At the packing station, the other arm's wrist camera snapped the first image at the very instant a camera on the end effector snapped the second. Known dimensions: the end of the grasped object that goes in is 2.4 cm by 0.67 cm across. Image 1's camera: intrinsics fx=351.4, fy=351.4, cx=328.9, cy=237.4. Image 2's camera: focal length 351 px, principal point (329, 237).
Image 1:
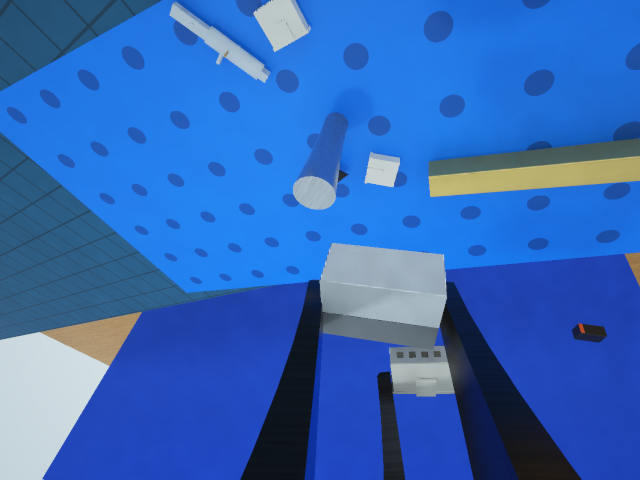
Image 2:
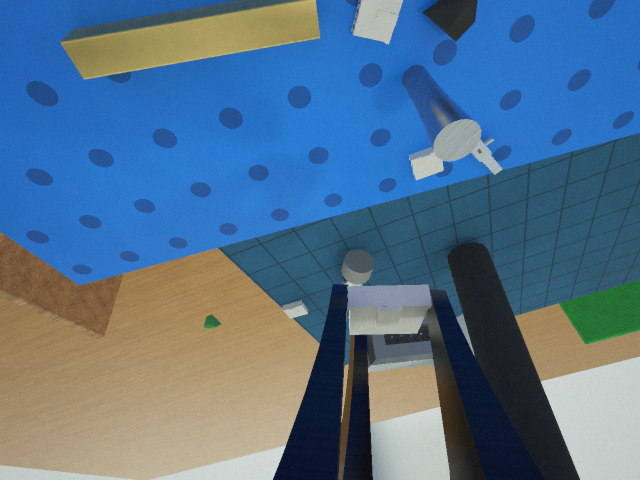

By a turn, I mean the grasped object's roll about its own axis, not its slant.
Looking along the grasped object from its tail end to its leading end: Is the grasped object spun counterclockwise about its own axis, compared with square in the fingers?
Yes
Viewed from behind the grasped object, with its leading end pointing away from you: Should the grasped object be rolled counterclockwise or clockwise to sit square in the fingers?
Clockwise
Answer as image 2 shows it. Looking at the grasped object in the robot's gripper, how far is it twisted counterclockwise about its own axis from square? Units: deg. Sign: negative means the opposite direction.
5
